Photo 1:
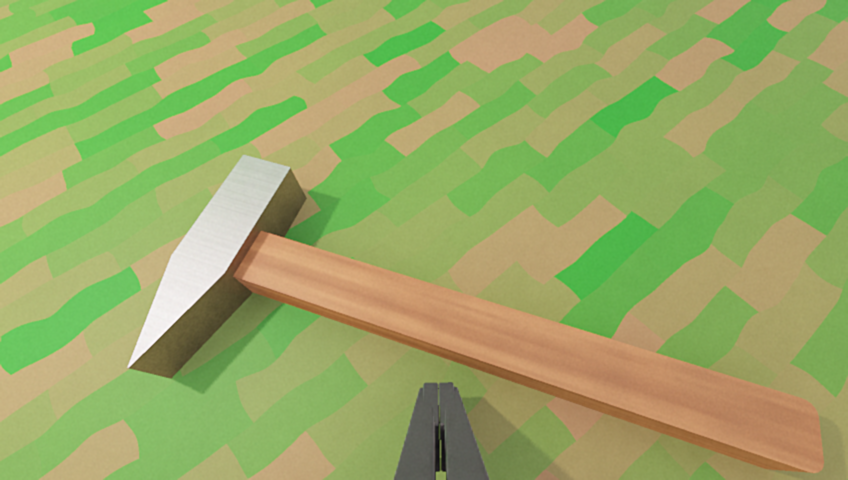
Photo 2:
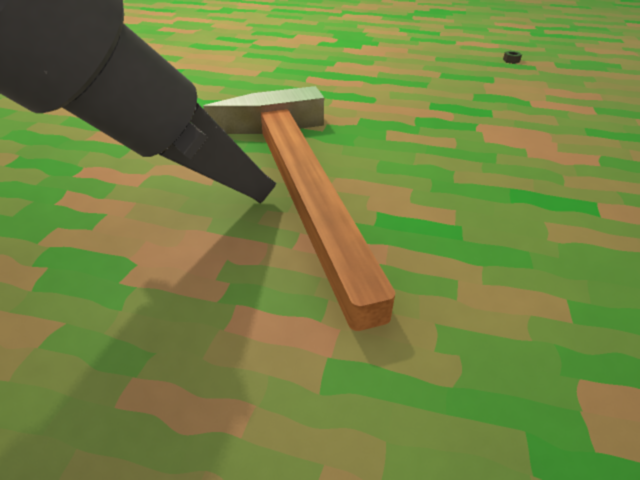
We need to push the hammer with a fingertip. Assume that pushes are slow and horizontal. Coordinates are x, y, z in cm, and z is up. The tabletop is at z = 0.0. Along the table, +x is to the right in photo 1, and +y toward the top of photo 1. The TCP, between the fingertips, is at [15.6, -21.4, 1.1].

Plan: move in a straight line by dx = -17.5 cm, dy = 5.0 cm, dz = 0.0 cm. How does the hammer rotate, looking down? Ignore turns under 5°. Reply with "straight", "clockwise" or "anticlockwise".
clockwise

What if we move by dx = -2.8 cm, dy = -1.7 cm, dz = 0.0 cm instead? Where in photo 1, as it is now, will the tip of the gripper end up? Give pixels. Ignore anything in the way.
[371, 449]

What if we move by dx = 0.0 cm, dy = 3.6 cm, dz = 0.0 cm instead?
[437, 320]
